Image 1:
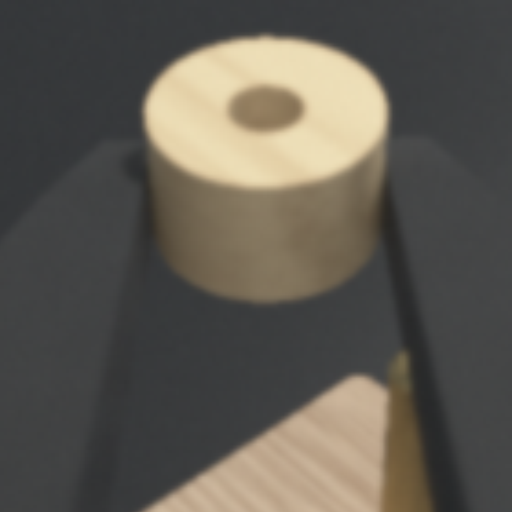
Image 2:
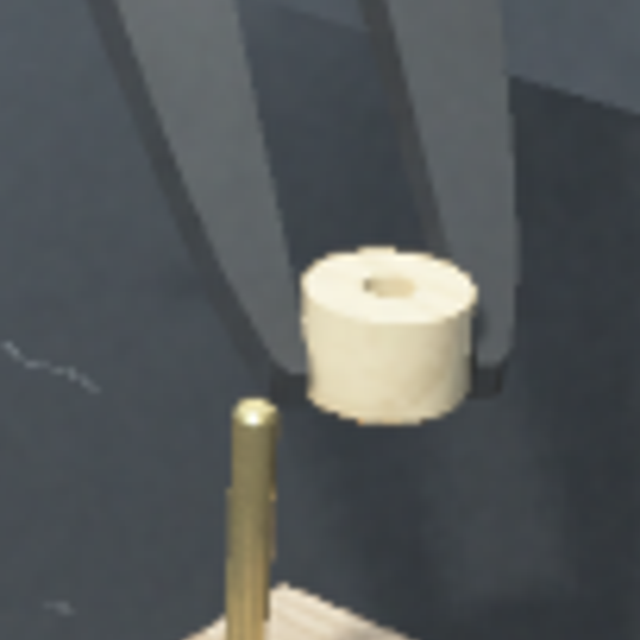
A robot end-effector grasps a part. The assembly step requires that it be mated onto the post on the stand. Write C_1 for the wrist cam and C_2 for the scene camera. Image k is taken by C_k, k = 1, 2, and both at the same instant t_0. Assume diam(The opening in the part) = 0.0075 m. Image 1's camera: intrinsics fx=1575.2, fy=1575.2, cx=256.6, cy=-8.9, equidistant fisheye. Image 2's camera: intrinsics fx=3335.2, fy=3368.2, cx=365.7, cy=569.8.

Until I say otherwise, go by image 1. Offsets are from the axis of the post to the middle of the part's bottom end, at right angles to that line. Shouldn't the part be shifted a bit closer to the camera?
Yes
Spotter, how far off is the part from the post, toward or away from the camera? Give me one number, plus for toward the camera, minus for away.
-10.7 mm
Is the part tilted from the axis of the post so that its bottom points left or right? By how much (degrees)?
0°
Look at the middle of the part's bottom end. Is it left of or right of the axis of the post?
left
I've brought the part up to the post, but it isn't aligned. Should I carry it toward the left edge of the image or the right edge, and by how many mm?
The right edge, 15.5 mm
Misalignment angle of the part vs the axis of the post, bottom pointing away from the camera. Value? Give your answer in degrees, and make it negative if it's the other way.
0
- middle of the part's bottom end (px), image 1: (267, 223)
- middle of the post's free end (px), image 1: (420, 364)
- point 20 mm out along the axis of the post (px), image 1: (432, 212)
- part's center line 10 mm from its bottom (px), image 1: (266, 146)
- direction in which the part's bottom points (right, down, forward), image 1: [0.01, 0.83, 0.55]
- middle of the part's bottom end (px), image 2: (382, 385)
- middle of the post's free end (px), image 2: (256, 407)
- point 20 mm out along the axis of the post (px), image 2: (263, 274)
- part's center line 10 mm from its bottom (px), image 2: (387, 317)
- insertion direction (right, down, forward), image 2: [-0.06, 0.87, 0.49]
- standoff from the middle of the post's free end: 8.5 mm
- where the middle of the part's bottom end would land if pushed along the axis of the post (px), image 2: (378, 441)
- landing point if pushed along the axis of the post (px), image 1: (268, 285)
